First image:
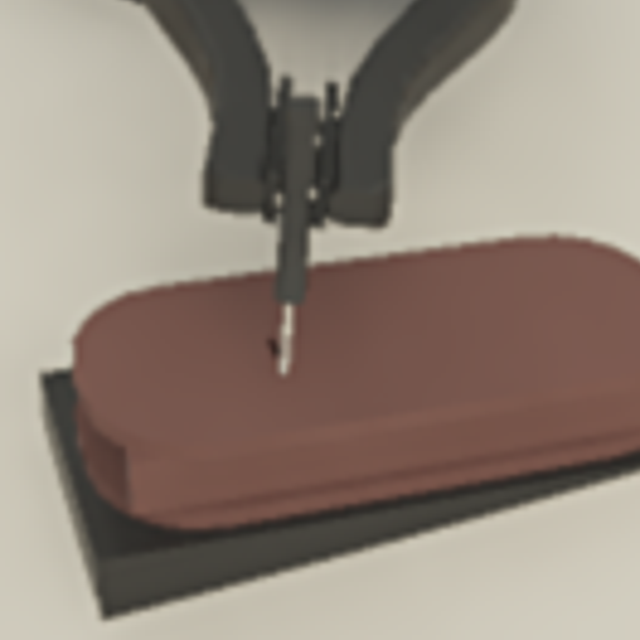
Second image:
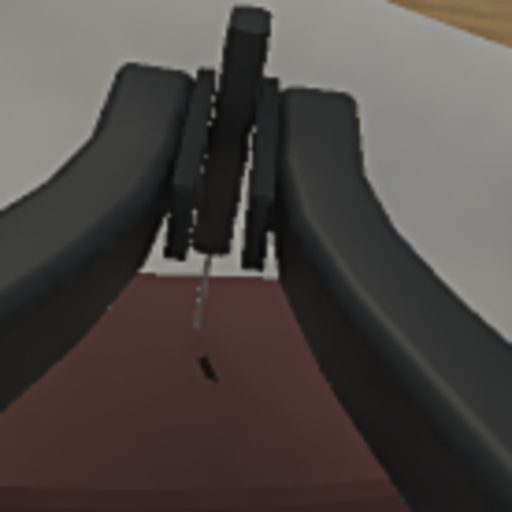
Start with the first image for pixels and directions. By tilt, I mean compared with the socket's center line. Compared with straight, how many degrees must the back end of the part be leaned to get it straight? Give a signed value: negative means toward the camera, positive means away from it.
-5°
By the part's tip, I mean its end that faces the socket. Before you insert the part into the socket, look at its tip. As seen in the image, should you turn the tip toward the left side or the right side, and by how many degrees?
The right side, 3 degrees
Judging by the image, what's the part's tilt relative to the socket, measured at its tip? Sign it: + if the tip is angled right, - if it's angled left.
-3°
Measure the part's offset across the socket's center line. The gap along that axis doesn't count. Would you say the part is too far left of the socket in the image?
No
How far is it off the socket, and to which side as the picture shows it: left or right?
1 mm to the right
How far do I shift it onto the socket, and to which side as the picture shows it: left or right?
1 mm to the left
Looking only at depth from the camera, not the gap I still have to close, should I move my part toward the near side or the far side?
Toward the far side.
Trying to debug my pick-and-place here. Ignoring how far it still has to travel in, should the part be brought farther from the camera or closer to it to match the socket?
Farther
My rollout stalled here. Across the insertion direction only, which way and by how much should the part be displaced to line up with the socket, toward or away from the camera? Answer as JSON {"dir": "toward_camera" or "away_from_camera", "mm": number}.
{"dir": "away_from_camera", "mm": 7}
